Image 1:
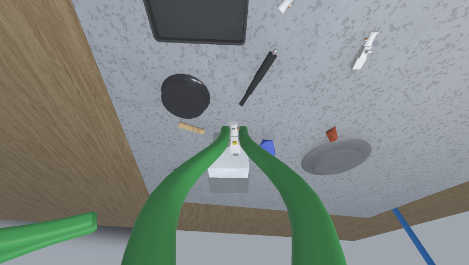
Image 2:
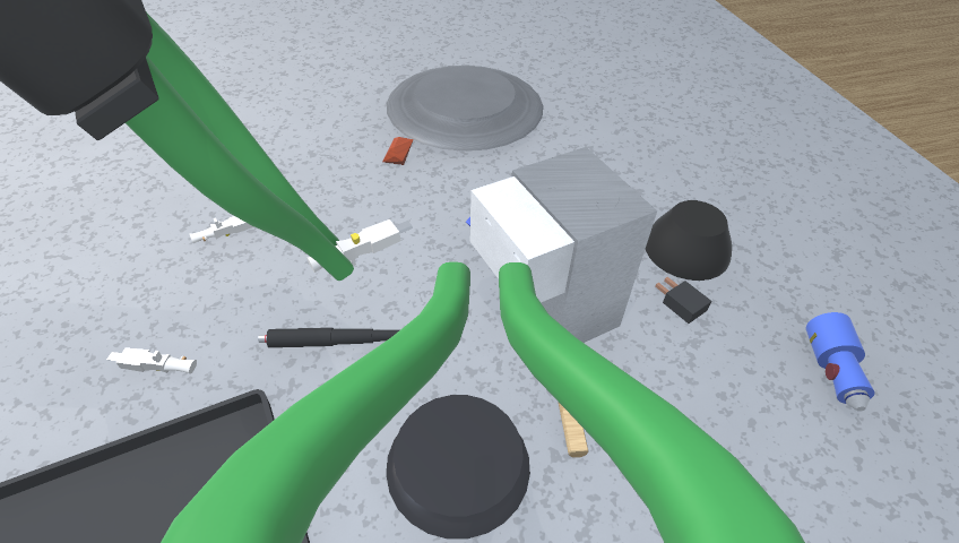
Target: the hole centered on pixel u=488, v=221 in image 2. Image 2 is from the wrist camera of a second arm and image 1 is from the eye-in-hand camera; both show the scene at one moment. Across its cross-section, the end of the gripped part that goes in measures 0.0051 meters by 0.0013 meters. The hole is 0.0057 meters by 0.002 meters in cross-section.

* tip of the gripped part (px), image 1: x=236, y=155
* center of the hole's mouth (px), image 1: x=235, y=164
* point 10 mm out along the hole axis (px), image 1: x=235, y=159
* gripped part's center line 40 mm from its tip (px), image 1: x=233, y=128
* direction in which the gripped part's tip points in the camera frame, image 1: [0.07, 0.73, 0.68]
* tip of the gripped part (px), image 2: x=410, y=223
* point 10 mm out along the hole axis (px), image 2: x=469, y=228
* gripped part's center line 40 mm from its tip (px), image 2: x=323, y=259
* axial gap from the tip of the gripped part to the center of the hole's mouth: 39.3 mm
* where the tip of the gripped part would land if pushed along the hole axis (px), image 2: x=488, y=197
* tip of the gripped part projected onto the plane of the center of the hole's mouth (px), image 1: x=235, y=174

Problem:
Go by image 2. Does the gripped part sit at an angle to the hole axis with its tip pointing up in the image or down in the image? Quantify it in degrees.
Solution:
up, 4 deg

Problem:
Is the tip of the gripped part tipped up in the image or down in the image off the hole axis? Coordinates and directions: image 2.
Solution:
up

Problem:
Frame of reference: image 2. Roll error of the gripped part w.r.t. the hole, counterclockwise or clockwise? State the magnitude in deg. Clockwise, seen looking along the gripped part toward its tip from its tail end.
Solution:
Can't tell exactly from this view: probably between 9 deg clockwise and 36 deg counterclockwise. A closer look or another angle would help.

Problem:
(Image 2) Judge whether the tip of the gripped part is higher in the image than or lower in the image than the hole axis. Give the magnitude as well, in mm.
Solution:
higher, 10.5 mm

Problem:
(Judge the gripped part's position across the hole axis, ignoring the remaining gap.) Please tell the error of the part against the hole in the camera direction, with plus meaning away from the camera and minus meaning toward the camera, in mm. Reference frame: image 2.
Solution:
-9.7 mm

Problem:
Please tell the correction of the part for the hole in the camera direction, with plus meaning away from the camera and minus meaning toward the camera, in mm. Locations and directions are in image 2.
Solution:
+9.7 mm
